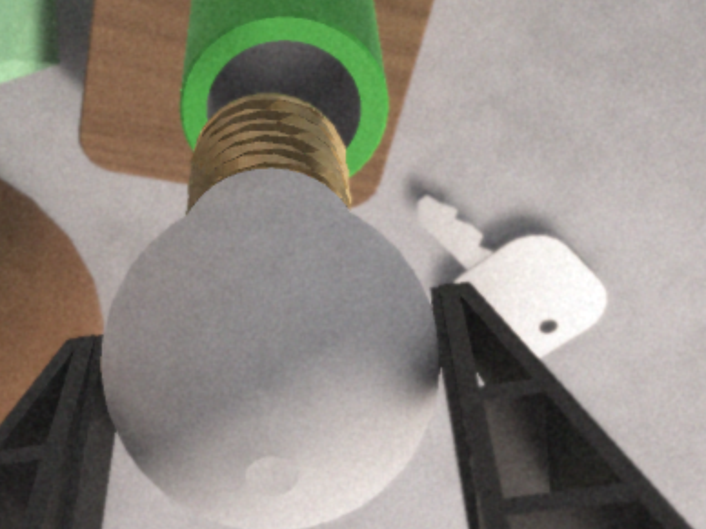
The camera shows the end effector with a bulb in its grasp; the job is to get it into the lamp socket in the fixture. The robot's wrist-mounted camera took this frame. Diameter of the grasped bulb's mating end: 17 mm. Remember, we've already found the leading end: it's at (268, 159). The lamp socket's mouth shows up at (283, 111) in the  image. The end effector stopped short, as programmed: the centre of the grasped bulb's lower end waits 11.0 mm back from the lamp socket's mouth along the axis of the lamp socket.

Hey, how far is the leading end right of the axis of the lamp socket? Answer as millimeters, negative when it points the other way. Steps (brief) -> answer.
Leading end at (268, 159), lamp socket at (283, 111)
Gap along the axis ≈ 11.0 mm
Pushed straight in, it lands at (268, 110)
Its miss has a component of 15.2 px left
Scale that way ≈ 8.65 px/mm
Offset = 15.2 / 8.65 = 1.8 mm
Answer: -1.8
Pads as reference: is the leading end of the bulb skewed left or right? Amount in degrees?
Left, 1°
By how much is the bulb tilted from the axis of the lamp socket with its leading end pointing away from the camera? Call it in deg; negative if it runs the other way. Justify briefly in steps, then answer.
Leading end at (268, 159)
30 mm back along its center line: (270, 323)
If it were straight, that would be at (267, 333)
The difference has a component of 9.1 px toward the camera
At about 8.73 px/mm, that's 9.1 / 8.73 = 1.0 mm
Its rear end leans asin(1.0 / 30) = 2° that way, so its leading end points away from the camera
Answer: 2
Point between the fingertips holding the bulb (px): (271, 338)
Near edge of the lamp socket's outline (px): (283, 40)
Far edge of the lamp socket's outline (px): (283, 177)
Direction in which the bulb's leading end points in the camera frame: [-0.01, -0.59, 0.81]
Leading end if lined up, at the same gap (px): (284, 161)
